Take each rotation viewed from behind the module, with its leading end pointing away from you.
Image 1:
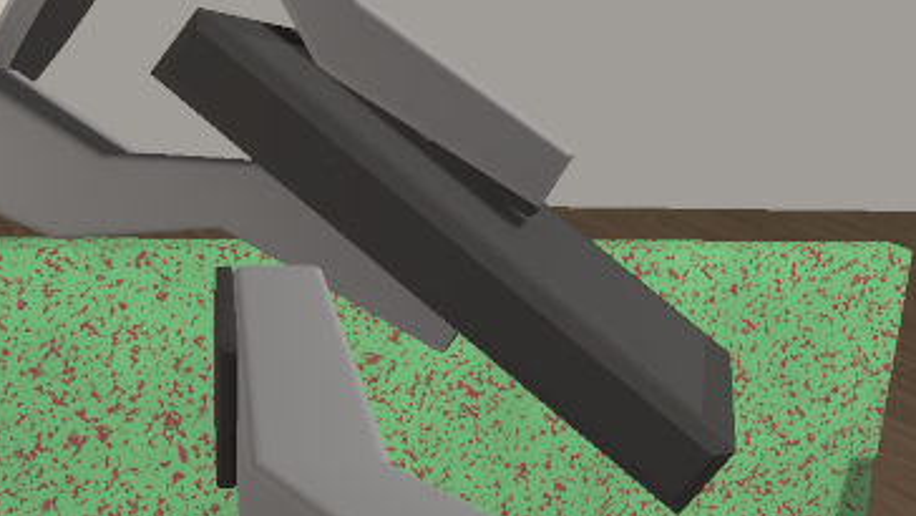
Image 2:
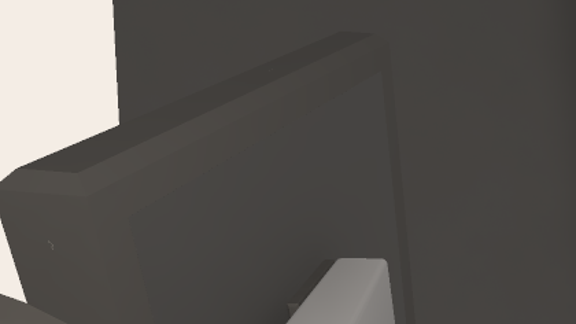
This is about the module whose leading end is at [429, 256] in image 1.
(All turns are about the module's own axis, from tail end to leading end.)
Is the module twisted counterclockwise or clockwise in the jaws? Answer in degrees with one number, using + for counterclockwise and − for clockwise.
7
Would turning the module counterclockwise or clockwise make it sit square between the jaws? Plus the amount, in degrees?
Clockwise, 7 deg
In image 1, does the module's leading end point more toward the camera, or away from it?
Toward
